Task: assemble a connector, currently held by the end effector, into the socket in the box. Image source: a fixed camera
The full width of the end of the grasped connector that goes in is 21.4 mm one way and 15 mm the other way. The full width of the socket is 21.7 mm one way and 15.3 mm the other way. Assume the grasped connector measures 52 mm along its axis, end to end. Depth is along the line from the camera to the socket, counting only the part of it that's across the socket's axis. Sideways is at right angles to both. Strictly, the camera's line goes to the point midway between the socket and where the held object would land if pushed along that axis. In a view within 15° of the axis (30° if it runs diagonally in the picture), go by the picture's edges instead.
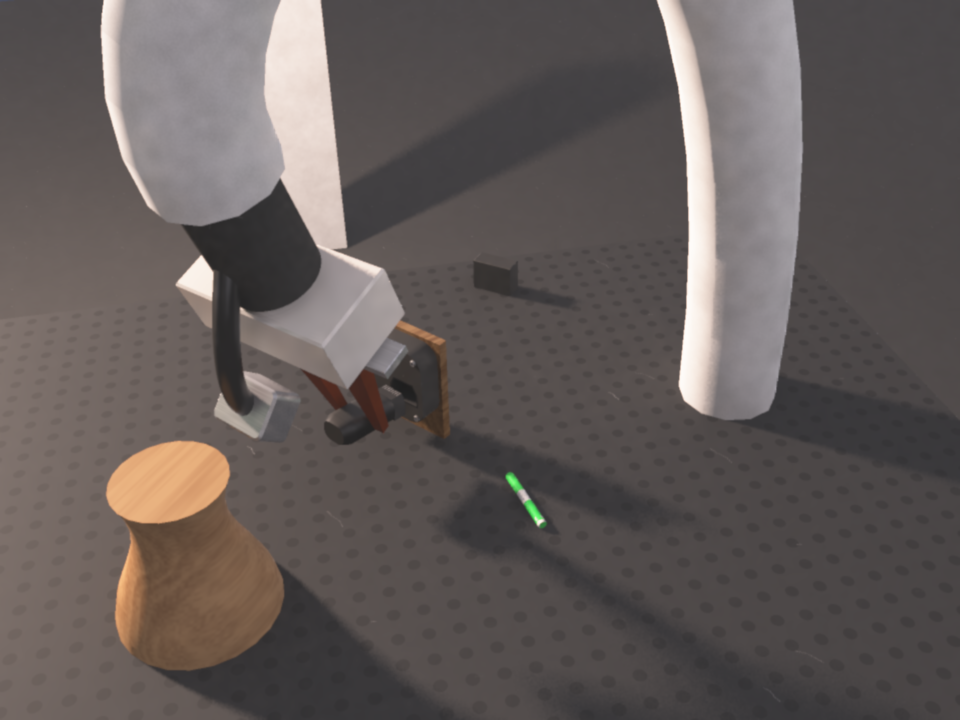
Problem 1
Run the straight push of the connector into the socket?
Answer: No. Tilt the connector's back end 6° toward the bottom of the picture, pivoting on its tip. Then guide it straight in.
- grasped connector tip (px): (394, 398)
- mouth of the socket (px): (403, 391)
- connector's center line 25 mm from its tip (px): (365, 414)
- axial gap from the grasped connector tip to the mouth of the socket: 9.1 mm
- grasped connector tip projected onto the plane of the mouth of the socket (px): (403, 391)
